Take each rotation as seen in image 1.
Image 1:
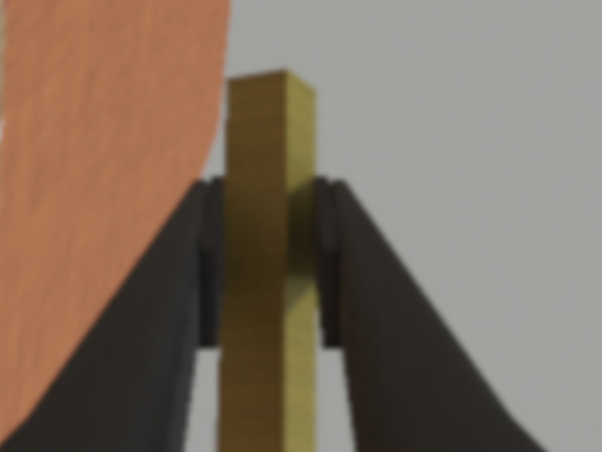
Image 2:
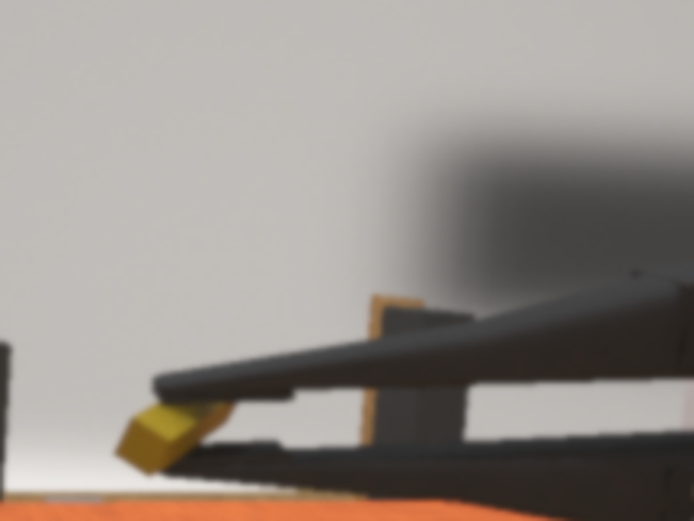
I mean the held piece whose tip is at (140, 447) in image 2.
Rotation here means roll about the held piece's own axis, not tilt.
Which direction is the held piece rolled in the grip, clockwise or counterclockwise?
counterclockwise
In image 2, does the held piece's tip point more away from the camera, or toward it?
toward
